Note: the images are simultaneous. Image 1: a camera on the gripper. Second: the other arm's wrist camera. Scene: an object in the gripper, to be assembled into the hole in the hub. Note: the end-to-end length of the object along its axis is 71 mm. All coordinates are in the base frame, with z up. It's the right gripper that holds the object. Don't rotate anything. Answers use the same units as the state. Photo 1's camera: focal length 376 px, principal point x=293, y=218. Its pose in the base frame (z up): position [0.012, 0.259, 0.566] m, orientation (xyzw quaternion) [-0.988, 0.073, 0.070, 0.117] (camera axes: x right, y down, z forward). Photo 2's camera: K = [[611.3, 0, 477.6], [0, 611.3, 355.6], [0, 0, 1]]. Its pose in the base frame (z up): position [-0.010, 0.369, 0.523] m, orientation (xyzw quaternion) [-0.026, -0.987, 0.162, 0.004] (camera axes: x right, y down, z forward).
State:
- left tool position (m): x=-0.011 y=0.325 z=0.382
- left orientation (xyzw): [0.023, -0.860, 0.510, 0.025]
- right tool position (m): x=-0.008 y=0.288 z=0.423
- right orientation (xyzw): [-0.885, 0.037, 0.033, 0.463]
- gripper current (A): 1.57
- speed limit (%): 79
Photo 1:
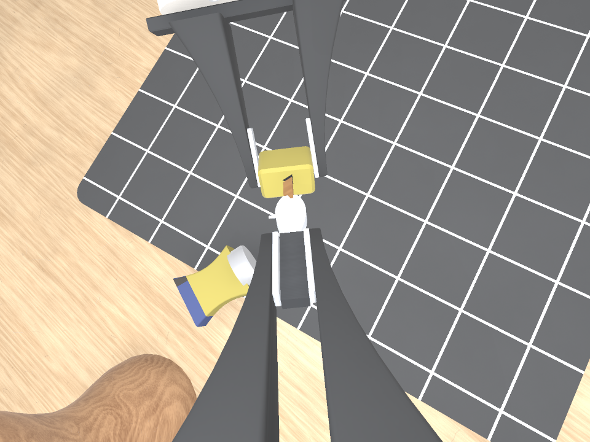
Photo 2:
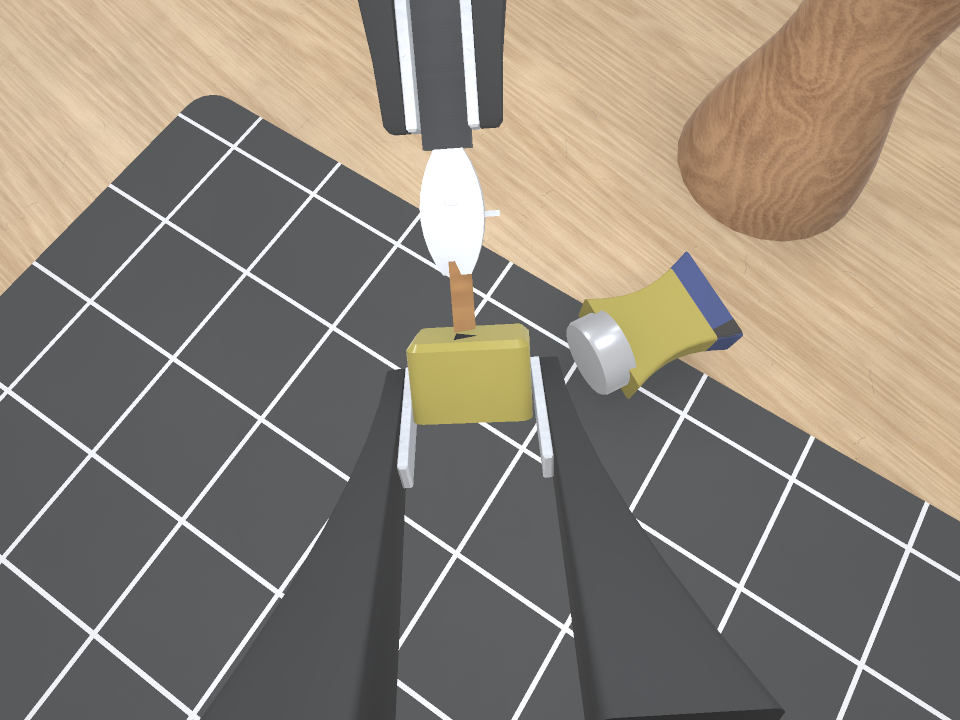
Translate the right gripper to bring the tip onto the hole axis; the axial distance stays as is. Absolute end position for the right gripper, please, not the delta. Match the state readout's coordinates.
x=-0.008 y=0.288 z=0.423
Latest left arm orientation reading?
[0.023, -0.860, 0.510, 0.025]
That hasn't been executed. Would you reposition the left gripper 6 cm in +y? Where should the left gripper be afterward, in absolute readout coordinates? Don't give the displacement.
x=-0.011 y=0.385 z=0.382
